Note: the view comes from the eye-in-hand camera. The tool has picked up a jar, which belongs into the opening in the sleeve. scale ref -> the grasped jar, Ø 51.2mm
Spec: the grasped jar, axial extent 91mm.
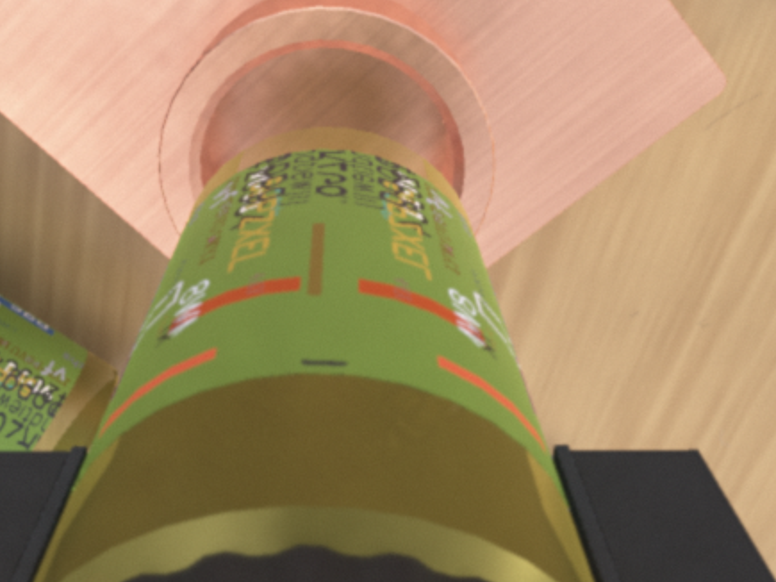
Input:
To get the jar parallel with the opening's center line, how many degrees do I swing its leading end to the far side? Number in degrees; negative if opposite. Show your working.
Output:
Leading end at [329, 257]
50 mm back along its center line: [321, 477]
If it were straight, that would be at [321, 474]
The difference has a component of 2.8 px to the far side
At about 6.62 px/mm, that's 2.8 / 6.62 = 0.4 mm
Its tail end leans asin(0.4 / 50) = 0° that way
Answer: 0
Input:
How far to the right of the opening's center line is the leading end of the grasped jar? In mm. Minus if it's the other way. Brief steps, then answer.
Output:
Leading end at [329, 257], opening at [326, 175]
Gap along the axis ≈ 24.5 mm
Pushed straight in, it lands at [331, 199]
Its miss has a component of 5.2 px right
Scale that way ≈ 4.81 px/mm
Offset = 5.2 / 4.81 = 1.1 mm
Answer: 1.1
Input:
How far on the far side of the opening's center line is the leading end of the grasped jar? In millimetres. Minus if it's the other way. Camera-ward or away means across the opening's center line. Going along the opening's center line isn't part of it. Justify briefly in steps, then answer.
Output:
Leading end at [329, 257], opening at [326, 175]
Gap along the axis ≈ 24.5 mm
Pushed straight in, it lands at [331, 199]
Its miss has a component of 23.1 px to the far side
Scale that way ≈ 4.39 px/mm
Offset = 23.1 / 4.39 = 5.3 mm
Answer: 5.3
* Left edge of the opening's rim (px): [198, 170]
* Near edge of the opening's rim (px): [331, 50]
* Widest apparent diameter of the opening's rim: 256 px
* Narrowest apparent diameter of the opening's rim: 235 px
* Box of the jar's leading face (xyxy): [197, 134, 461, 365]
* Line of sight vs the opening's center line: 23°
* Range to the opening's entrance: 15.2 cm
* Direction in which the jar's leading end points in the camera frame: [0.00, -0.38, 0.92]
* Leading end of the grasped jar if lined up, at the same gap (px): [324, 231]
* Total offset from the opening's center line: 5.4 mm
